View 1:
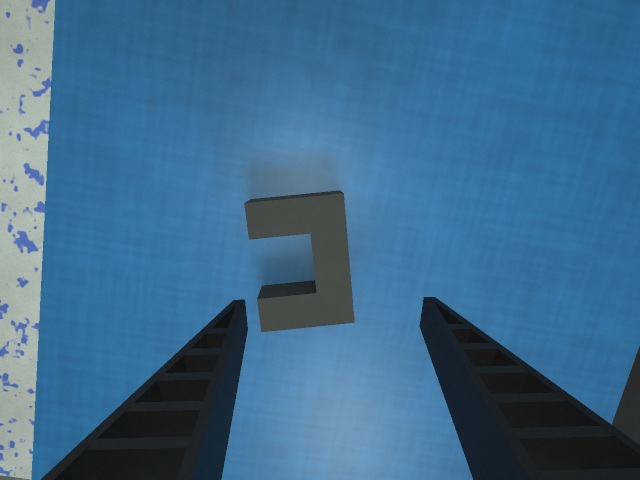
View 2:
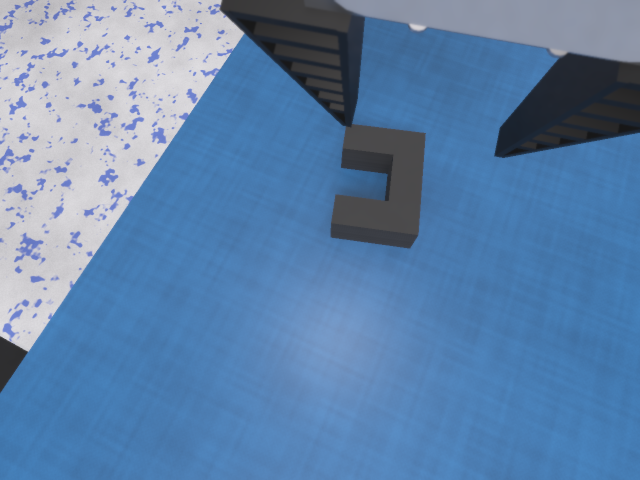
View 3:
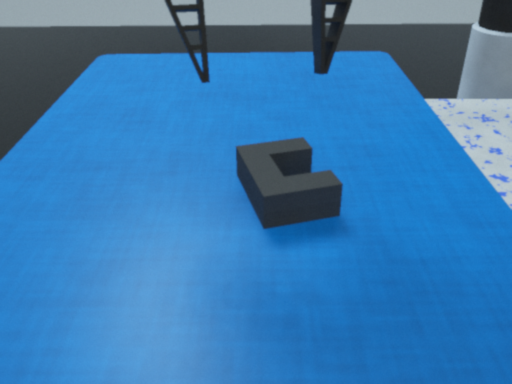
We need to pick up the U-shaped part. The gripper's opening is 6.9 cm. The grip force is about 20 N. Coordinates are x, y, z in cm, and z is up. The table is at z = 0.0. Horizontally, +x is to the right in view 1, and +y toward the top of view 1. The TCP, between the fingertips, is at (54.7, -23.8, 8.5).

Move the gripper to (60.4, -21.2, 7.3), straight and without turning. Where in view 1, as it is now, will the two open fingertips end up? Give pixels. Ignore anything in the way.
(386, 241) and (550, 239)

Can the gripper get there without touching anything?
Yes.
